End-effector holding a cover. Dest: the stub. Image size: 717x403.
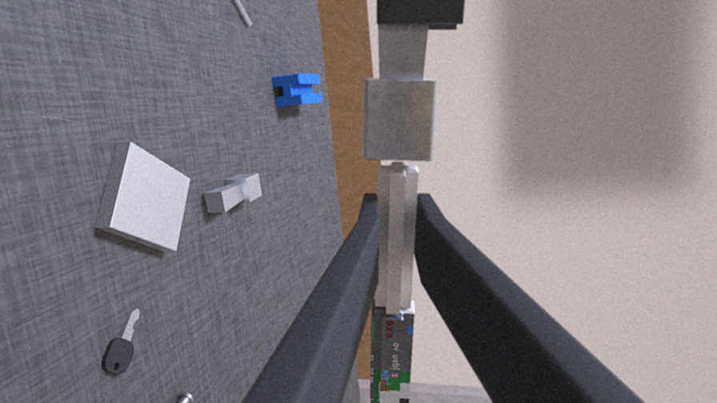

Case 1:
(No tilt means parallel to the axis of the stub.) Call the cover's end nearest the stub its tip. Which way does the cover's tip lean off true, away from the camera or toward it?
Toward
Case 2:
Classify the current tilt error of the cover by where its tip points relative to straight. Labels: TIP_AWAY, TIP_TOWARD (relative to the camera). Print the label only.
TIP_TOWARD
